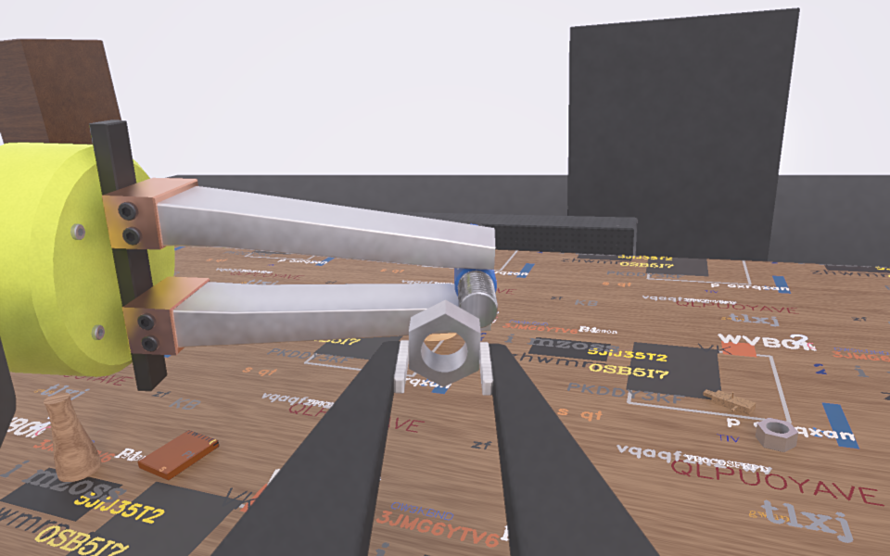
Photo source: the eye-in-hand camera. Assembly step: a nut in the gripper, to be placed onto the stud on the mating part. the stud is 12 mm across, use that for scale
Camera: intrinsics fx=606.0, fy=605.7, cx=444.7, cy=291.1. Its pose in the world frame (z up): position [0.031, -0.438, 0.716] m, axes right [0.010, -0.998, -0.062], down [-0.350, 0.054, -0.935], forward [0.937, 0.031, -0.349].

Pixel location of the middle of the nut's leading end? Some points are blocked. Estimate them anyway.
(444, 335)
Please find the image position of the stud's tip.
(478, 310)
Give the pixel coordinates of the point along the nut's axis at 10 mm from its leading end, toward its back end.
(444, 351)
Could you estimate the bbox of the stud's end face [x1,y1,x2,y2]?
[459, 292, 497, 328]
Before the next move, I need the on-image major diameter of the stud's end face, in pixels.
39
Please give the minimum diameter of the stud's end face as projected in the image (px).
36
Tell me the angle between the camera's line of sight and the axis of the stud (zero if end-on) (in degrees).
23
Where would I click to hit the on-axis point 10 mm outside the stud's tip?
(479, 324)
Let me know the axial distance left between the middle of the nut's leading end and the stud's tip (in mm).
7.9
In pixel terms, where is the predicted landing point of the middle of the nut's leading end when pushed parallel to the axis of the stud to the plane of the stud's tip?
(444, 324)
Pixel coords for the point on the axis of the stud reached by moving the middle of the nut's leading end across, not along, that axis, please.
(479, 321)
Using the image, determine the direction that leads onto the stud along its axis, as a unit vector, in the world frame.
[1.00, 0.00, 0.01]
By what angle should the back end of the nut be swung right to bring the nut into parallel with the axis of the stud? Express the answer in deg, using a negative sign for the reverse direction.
0
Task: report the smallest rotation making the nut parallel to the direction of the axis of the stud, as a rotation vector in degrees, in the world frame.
[0, 0, 0]
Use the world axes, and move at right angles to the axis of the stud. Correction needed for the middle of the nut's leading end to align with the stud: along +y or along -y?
-y
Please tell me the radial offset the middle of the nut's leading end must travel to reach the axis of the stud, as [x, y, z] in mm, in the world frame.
[0.0, -10.1, 3.7]
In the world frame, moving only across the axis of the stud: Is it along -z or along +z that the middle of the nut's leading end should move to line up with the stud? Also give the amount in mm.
3.7 mm +z
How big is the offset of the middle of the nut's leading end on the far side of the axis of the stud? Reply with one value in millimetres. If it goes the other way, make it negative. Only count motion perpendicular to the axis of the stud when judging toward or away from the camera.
3.8
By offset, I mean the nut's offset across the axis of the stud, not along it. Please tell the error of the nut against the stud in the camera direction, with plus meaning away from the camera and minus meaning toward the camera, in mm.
+3.8 mm
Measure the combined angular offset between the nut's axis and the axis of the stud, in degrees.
0
